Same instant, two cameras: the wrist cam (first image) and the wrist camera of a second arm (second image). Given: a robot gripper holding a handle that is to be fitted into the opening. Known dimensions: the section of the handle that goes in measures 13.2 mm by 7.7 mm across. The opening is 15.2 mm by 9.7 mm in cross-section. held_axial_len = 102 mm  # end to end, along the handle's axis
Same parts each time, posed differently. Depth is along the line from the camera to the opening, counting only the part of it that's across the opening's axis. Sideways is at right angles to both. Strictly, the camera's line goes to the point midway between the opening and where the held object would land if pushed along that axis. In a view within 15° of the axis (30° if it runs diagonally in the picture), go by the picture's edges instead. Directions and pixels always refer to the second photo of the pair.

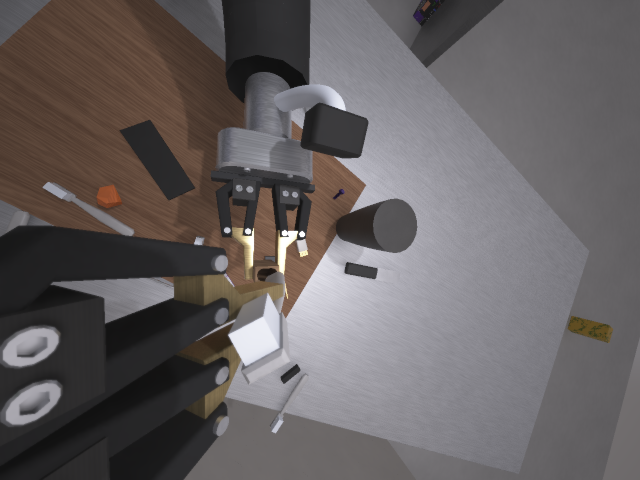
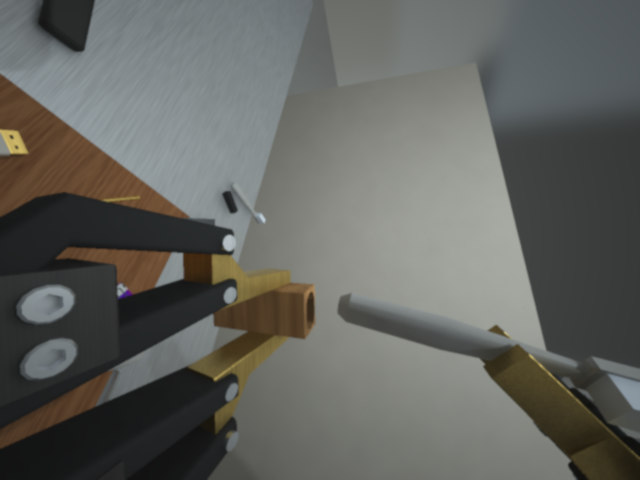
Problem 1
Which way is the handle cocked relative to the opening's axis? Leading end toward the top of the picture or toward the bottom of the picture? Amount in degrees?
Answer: up, 9.8 deg
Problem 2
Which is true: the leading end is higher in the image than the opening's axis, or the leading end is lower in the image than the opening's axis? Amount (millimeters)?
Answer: higher, 3 mm
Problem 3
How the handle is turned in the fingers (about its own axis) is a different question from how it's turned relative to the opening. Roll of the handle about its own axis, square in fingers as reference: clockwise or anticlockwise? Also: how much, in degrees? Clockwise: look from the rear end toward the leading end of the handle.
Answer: anticlockwise, 25.8 deg
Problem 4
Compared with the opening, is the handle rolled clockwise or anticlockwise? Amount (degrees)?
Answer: anticlockwise, 25.8 deg
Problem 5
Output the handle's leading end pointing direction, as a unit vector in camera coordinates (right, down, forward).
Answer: [-0.95, -0.20, 0.25]
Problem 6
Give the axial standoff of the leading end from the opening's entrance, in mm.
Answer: 12 mm

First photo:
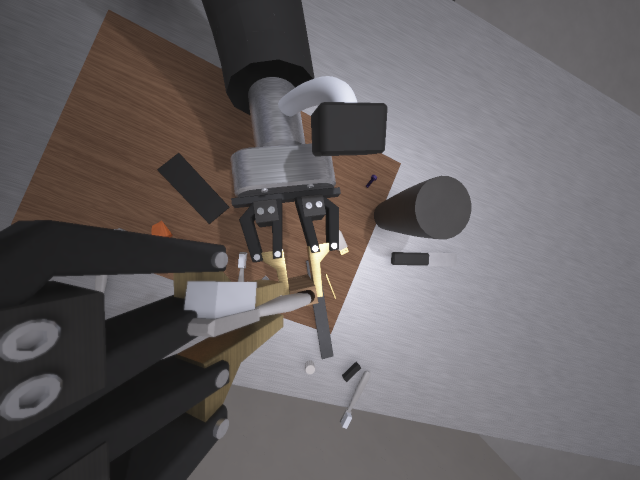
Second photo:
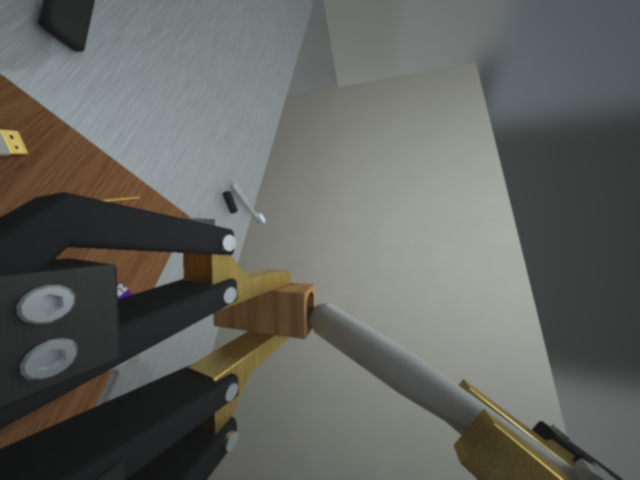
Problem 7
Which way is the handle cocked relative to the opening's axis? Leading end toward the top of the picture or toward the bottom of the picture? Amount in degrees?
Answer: up, 24.0 deg
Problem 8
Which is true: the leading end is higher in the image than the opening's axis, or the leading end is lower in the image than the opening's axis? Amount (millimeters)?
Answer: lower, 1 mm
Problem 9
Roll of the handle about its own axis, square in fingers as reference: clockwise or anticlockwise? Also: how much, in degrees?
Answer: anticlockwise, 2.6 deg
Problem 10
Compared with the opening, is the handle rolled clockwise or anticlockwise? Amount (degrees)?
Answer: clockwise, 10.7 deg
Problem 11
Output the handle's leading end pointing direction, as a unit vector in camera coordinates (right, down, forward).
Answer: [-0.79, -0.35, 0.50]
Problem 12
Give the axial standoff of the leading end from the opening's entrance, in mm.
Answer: 2 mm

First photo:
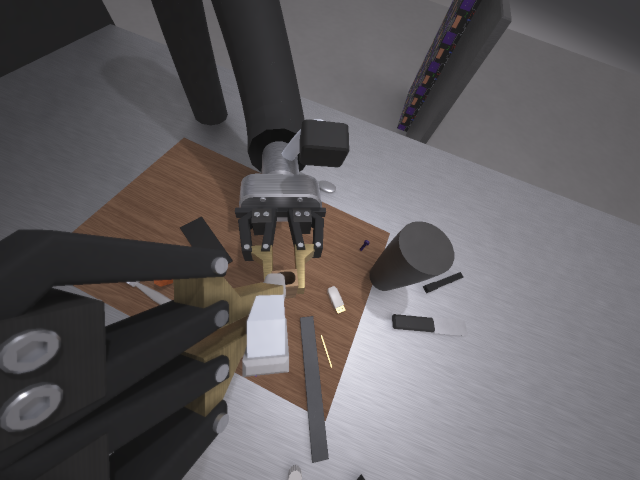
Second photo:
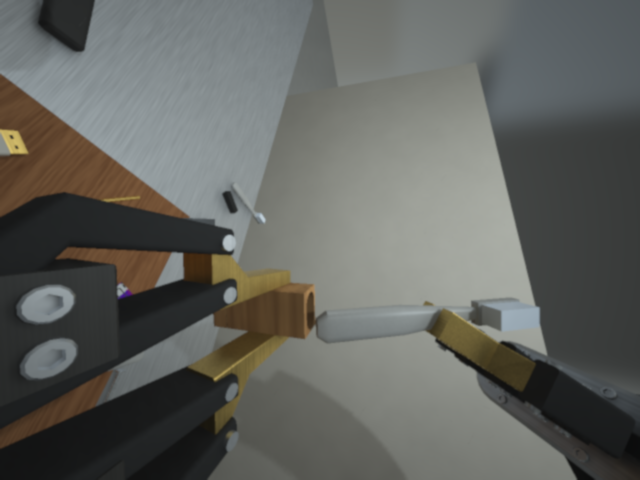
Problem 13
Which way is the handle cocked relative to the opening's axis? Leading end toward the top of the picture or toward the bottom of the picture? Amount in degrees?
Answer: down, 10.6 deg
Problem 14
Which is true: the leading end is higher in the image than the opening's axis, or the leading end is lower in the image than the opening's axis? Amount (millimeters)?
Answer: lower, 6 mm
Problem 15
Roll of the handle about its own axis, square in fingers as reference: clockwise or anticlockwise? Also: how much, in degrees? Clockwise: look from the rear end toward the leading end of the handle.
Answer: 0.0 deg
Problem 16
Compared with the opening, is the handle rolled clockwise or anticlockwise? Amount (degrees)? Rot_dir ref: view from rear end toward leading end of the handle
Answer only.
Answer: clockwise, 4.3 deg
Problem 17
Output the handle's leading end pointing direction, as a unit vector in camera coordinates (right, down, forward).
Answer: [-0.98, 0.01, -0.20]
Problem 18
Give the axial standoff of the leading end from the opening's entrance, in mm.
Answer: 3 mm
